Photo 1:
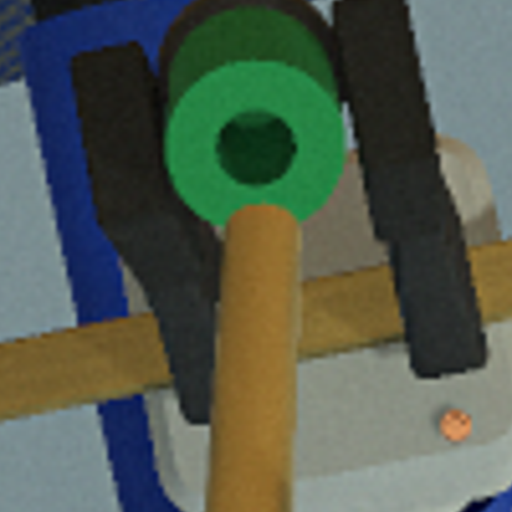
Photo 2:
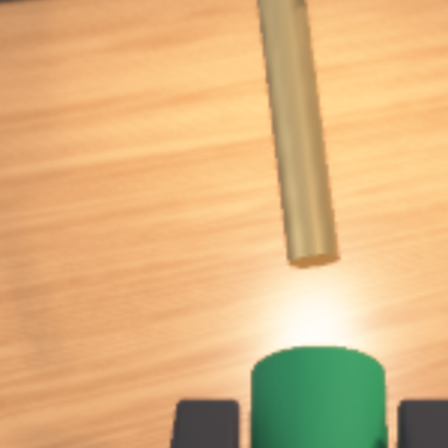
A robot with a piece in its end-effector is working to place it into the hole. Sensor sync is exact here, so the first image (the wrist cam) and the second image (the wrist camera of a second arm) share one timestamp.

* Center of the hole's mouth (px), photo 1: [255, 148]
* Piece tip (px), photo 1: [262, 234]
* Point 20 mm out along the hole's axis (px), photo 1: [261, 210]
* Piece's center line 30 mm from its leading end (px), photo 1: [251, 450]
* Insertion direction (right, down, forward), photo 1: [0.00, -0.35, 0.94]
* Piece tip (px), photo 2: [314, 261]
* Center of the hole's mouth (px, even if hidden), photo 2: [318, 375]
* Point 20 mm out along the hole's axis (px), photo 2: [317, 250]
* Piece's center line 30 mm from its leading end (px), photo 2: [289, 62]
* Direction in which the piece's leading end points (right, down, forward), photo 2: [0.12, 0.95, -0.28]
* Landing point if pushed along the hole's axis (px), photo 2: [314, 363]
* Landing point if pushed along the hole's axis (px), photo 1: [258, 184]

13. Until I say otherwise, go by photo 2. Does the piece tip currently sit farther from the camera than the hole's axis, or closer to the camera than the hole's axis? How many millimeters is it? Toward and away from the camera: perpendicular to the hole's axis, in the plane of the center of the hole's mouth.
Closer, 4 mm

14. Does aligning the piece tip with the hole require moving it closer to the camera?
No

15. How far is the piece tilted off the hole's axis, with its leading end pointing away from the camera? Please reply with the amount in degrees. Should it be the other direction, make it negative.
18

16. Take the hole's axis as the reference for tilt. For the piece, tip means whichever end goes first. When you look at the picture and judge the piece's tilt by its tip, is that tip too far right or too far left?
The tip is too far right.

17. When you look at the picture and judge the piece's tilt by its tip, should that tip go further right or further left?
The tip should go further left.
